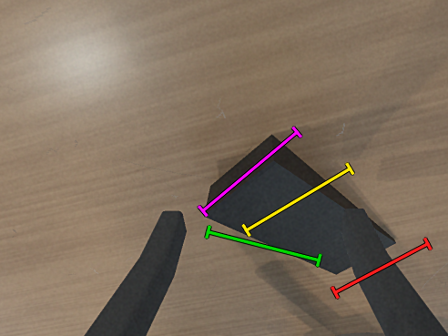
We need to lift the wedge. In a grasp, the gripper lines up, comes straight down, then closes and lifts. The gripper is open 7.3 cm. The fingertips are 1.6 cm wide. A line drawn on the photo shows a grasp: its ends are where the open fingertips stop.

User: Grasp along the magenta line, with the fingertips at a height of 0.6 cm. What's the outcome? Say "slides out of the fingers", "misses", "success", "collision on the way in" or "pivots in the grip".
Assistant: success
